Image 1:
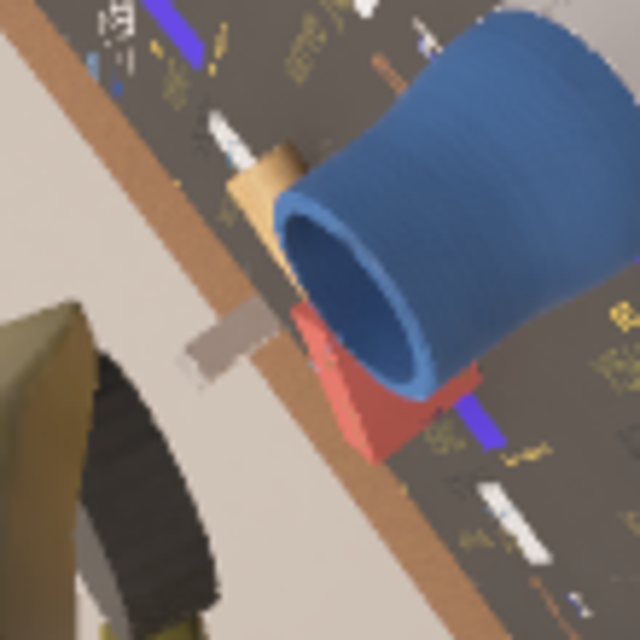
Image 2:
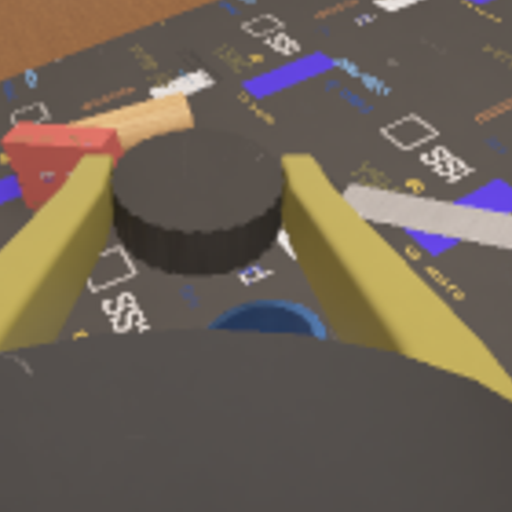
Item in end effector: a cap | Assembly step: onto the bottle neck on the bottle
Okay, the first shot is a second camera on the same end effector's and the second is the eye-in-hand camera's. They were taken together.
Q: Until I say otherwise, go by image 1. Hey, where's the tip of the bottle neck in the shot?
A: (348, 300)

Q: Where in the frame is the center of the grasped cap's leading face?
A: (151, 477)

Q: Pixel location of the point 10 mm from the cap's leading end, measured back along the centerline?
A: (87, 507)

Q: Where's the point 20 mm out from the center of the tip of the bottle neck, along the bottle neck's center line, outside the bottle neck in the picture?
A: (228, 388)

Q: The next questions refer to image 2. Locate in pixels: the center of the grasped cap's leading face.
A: (197, 219)

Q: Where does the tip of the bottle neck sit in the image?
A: (260, 344)

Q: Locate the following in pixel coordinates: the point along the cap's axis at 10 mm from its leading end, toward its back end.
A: (197, 186)

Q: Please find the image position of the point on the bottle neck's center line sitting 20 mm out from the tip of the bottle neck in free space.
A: (247, 290)

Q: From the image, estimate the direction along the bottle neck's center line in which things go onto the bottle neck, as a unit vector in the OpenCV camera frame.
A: [0.20, 0.86, 0.46]

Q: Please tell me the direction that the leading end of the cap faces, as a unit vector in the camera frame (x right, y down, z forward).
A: [0.00, 0.88, 0.48]

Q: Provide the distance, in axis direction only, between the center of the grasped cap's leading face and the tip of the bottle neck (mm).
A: 33.2 mm

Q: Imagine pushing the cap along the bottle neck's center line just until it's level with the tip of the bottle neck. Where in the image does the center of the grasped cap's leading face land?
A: (223, 313)

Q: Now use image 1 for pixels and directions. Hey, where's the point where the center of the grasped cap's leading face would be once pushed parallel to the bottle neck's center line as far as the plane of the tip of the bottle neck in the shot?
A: (337, 341)

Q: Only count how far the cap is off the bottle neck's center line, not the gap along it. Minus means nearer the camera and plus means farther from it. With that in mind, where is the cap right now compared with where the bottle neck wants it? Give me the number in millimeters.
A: +15.7 mm

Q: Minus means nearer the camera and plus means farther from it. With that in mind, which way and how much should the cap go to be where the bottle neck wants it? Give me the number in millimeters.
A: -15.7 mm

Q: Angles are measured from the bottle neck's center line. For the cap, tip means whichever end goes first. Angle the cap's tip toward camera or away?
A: toward

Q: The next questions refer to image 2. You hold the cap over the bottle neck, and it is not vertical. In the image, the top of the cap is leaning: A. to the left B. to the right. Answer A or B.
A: B
